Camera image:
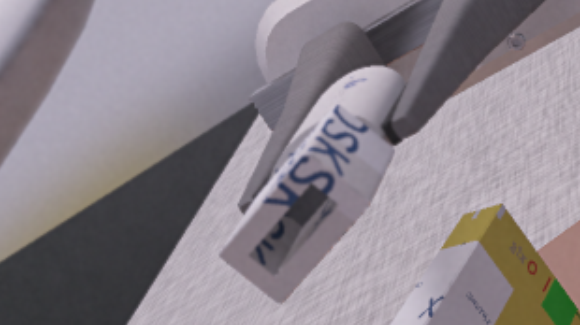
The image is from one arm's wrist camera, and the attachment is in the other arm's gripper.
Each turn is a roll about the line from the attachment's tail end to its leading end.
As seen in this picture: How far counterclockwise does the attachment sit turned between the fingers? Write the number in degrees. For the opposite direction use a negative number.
18
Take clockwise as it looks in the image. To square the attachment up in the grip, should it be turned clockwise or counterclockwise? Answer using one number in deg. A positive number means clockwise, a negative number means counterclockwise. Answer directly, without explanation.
18
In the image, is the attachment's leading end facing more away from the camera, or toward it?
toward
